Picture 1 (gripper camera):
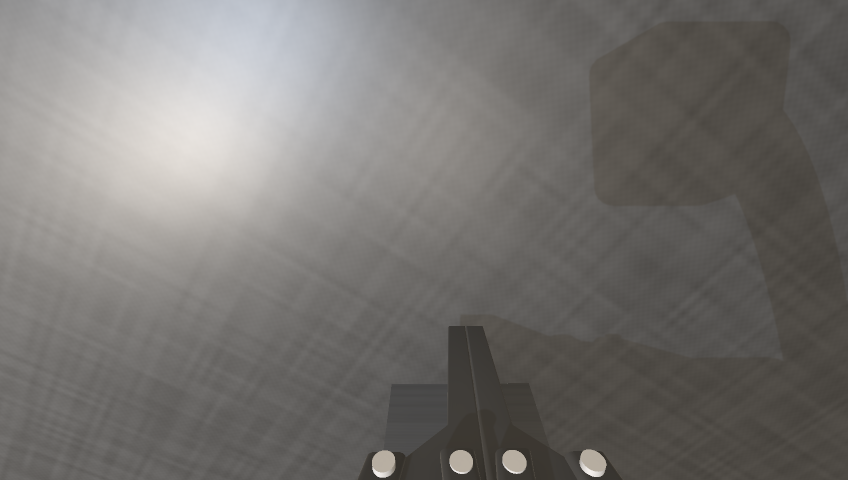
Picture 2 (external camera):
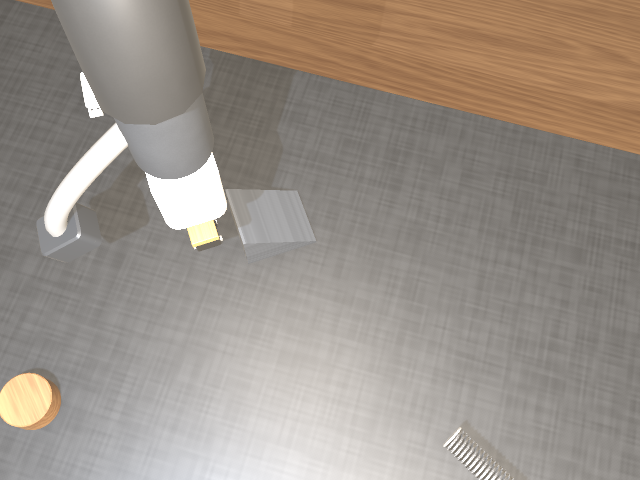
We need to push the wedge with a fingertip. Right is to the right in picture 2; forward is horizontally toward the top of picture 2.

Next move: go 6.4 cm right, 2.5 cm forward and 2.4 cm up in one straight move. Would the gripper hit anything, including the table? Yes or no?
Yes
